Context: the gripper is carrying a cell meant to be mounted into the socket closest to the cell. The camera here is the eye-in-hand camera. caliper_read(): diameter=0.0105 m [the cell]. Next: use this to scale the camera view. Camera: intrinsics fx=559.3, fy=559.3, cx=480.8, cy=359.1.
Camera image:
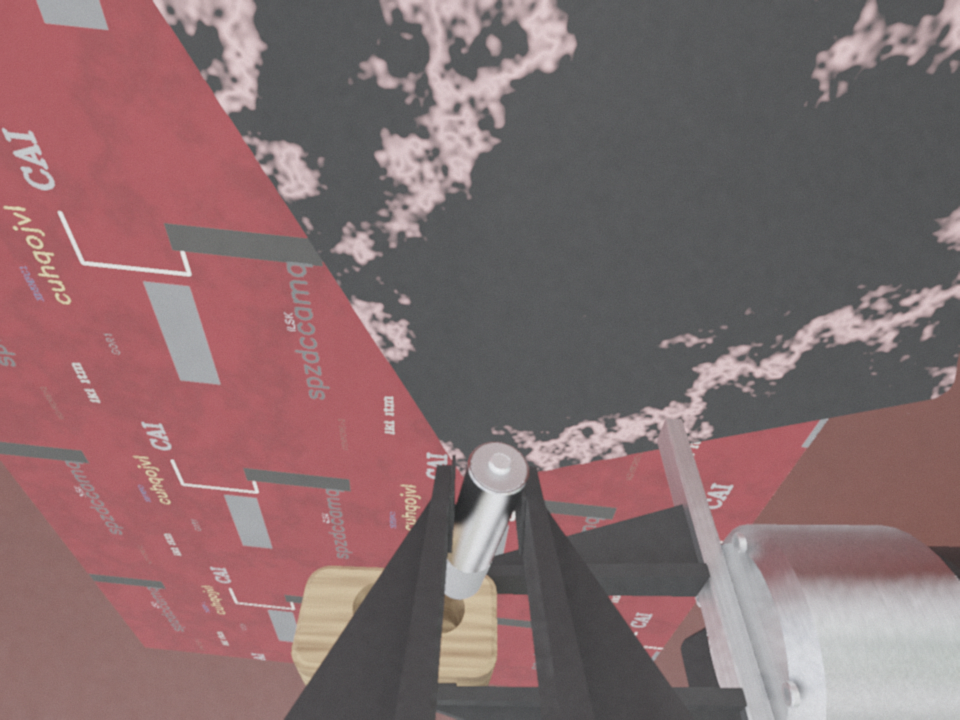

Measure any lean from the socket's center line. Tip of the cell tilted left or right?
Left

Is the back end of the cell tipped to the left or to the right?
right

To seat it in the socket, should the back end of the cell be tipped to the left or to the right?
left

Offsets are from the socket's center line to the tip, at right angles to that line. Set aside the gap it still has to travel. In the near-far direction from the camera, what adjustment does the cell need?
Move it nearer the camera.

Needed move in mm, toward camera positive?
1.1 mm

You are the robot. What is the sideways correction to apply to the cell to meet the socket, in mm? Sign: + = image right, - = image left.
-3.4 mm

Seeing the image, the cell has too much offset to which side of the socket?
The right

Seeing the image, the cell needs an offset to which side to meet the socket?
The left
